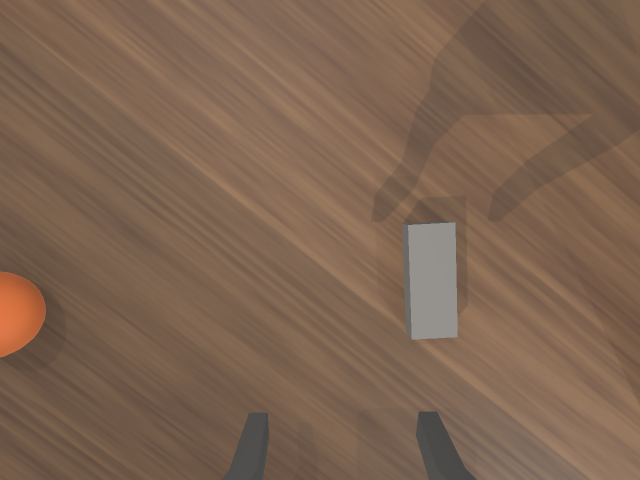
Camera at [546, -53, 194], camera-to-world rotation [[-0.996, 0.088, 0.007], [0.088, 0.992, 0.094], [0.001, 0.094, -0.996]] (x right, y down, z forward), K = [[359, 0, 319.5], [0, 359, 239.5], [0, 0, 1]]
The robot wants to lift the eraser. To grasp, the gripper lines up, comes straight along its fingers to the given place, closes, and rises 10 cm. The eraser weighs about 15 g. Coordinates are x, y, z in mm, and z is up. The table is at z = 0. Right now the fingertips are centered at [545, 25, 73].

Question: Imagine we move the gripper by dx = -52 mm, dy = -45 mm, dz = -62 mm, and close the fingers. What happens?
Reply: It's held firmly, and lifts cleanly.

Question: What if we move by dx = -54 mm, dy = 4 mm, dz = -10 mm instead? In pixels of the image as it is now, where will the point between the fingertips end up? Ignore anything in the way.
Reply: [481, 405]

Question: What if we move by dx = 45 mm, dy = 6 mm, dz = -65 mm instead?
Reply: [253, 369]
